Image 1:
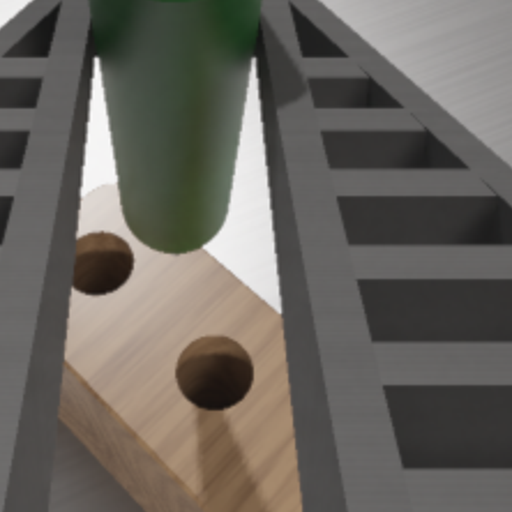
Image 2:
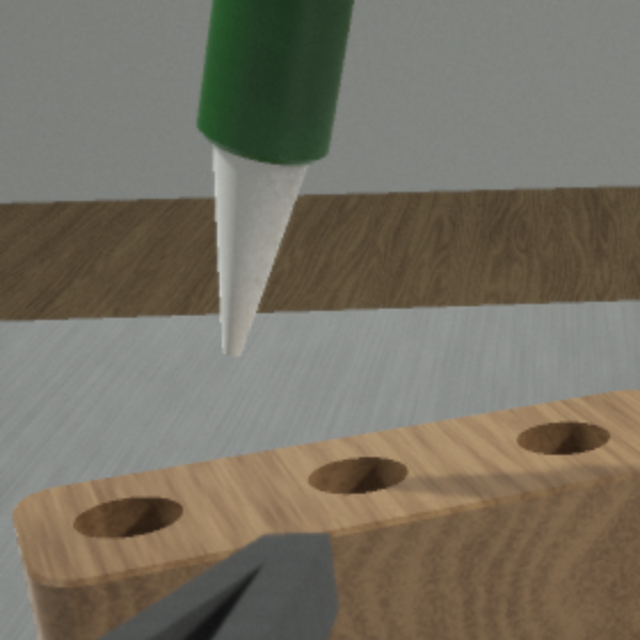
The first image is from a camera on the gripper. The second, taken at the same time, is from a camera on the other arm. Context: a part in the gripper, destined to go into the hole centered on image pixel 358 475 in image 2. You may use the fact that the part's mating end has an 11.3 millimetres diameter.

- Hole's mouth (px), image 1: (214, 372)
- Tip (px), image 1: (175, 249)
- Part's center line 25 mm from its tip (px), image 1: (175, 205)
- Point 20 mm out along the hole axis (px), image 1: (212, 314)
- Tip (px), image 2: (231, 352)
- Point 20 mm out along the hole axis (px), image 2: (341, 328)
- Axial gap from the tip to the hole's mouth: 17.5 mm
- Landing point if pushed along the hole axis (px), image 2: (250, 481)
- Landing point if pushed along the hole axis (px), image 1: (179, 302)
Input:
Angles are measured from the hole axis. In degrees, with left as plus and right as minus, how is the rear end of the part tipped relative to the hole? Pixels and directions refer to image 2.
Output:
-15°
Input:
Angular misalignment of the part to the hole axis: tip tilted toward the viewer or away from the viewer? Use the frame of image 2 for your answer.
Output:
Away
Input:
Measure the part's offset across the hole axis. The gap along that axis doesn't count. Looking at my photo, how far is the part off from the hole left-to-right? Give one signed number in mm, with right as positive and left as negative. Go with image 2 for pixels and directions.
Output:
-13.7 mm
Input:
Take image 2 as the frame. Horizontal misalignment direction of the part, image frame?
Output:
left
